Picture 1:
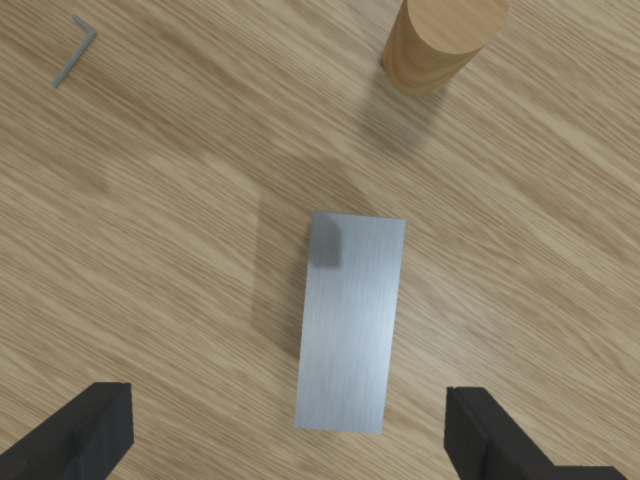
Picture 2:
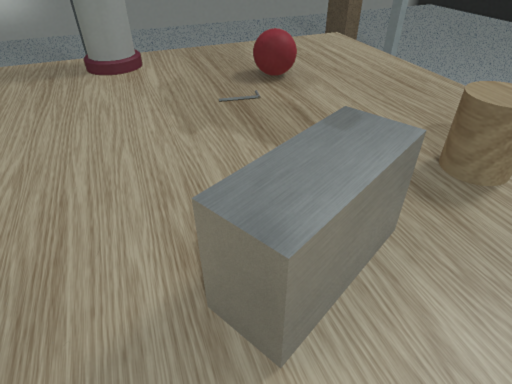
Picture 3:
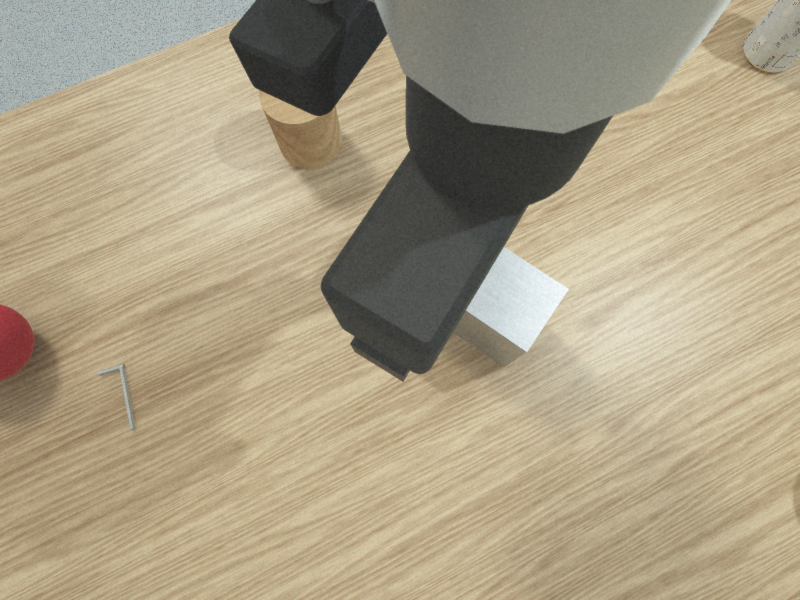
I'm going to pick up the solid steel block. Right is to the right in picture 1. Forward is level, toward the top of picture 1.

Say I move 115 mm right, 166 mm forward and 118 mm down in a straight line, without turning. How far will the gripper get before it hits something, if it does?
All the way
